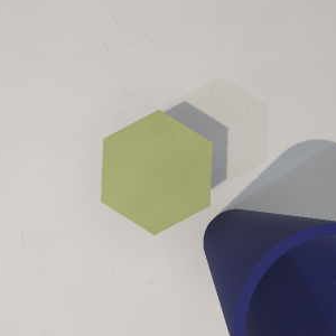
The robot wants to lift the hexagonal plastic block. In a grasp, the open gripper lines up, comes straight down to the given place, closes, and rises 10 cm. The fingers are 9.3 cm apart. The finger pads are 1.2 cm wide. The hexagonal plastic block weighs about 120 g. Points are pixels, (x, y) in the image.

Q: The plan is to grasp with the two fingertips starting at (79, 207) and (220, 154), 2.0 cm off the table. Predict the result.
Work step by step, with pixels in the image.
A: Way in: clear.
The fingers overlap it by 2.4 cm from their tips.
Width at the pads: 6.5 cm
Once gripped, the pads press on it about 10° from head-on.
Weight: about 120 g
Center of mass: (156, 172), 0.4 cm horizontally from the middle of where it's gripped
The pads can hold that.
Answer: It's held firmly, and lifts cleanly.
